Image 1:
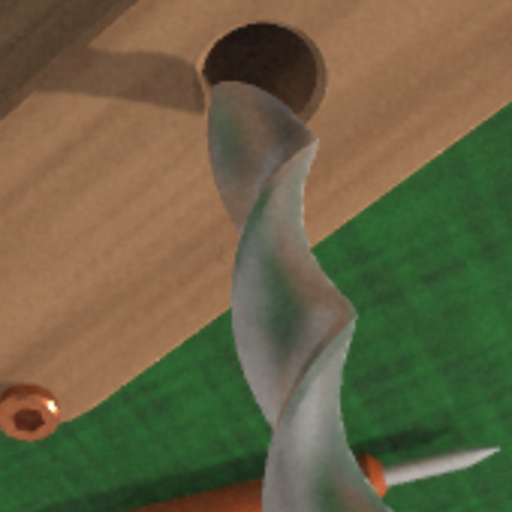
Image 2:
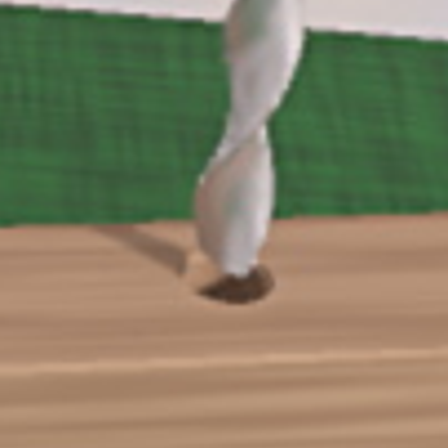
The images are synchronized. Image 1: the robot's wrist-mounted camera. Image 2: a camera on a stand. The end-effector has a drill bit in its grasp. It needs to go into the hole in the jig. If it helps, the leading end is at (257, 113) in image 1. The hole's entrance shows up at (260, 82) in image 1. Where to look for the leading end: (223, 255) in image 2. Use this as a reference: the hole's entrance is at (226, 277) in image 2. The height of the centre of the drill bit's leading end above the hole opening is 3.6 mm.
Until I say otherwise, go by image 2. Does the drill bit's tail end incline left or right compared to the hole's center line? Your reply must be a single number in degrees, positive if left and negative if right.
-1
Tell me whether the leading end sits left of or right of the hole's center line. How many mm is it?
0.8 mm left
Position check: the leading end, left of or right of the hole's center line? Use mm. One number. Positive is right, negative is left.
-0.8
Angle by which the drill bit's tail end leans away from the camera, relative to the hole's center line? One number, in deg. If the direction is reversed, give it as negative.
+1
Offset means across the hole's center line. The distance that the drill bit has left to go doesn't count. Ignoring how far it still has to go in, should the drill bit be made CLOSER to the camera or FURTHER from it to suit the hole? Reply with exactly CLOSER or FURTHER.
FURTHER
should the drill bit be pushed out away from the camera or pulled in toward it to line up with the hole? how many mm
pushed out away from the camera, 0.7 mm
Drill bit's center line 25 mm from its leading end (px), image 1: (287, 278)
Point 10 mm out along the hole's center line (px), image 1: (270, 144)
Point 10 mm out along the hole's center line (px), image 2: (237, 210)
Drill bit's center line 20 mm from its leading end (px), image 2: (247, 118)
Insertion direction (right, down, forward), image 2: [-0.05, 0.88, 0.48]
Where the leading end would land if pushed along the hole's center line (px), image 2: (219, 278)
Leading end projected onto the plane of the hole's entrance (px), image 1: (254, 92)
